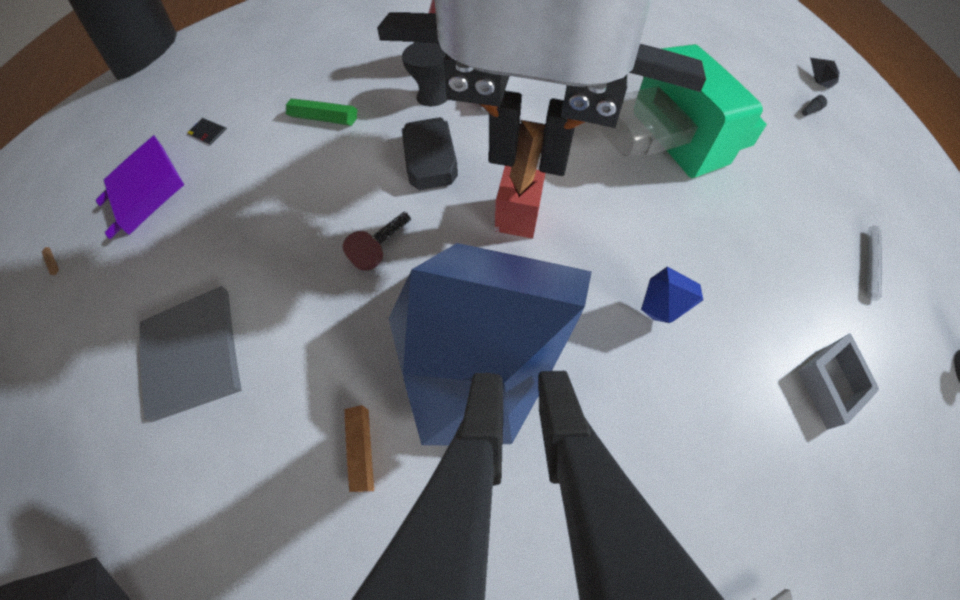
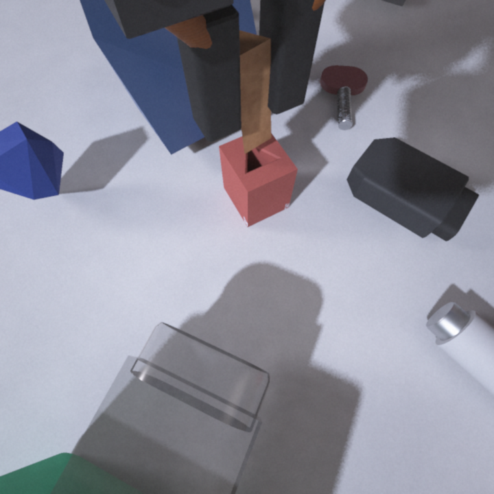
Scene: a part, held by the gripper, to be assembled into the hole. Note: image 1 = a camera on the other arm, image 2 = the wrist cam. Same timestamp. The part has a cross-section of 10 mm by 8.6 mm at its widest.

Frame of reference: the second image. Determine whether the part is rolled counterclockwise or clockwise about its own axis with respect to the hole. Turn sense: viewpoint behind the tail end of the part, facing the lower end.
Counterclockwise

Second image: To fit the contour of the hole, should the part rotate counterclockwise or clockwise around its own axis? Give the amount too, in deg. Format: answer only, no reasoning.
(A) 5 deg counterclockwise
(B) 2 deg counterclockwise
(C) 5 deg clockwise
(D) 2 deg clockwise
C

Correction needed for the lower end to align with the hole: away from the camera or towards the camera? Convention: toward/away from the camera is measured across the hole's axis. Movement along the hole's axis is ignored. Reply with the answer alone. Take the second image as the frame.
Towards

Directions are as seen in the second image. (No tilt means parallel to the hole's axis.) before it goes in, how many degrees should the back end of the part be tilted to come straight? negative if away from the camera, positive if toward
-3°

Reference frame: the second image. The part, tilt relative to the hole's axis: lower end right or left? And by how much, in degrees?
Right, 4 deg
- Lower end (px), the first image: (520, 183)
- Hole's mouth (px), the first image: (521, 184)
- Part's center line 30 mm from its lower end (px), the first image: (533, 131)
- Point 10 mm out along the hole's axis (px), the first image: (523, 168)
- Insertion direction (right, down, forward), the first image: [0.01, 0.42, 0.91]
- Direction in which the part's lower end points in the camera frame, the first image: [-0.07, 0.40, 0.91]
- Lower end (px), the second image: (252, 139)
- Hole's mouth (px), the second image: (257, 157)
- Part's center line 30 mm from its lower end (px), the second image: (244, 50)
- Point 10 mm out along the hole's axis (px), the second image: (258, 135)
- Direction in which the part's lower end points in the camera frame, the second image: [0.08, 0.35, 0.93]
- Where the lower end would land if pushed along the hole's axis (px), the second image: (252, 150)
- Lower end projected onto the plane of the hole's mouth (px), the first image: (520, 190)
